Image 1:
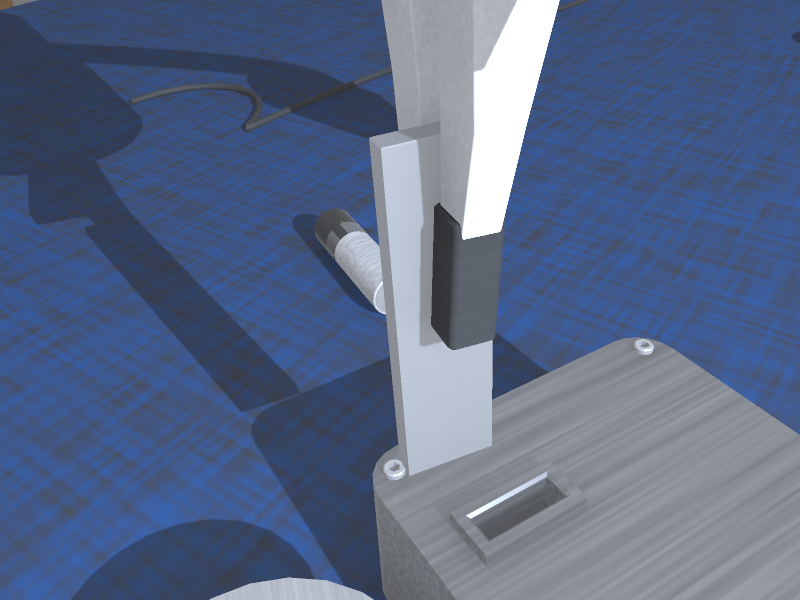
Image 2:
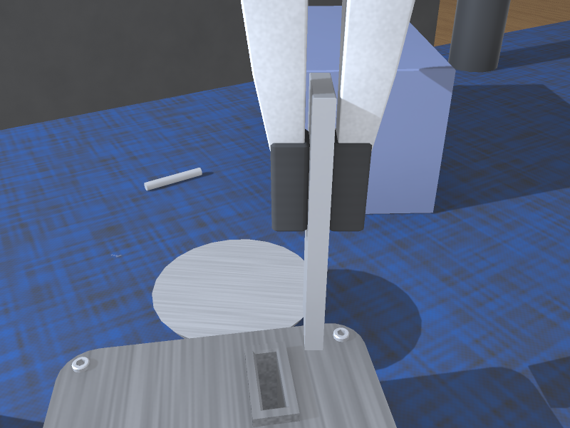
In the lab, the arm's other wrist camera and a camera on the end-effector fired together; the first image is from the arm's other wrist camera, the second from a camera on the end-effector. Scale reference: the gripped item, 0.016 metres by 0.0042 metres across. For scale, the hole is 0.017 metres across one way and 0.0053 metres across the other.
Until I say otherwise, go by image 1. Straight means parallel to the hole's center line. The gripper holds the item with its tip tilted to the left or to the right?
The tip is tilted to the right.
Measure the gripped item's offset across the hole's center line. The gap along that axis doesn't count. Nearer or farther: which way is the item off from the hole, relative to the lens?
Farther
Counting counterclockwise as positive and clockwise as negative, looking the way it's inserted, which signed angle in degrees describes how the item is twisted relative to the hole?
-9°
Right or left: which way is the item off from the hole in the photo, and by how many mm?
Left, 13.1 mm
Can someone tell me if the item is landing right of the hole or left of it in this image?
It's landing left of it.
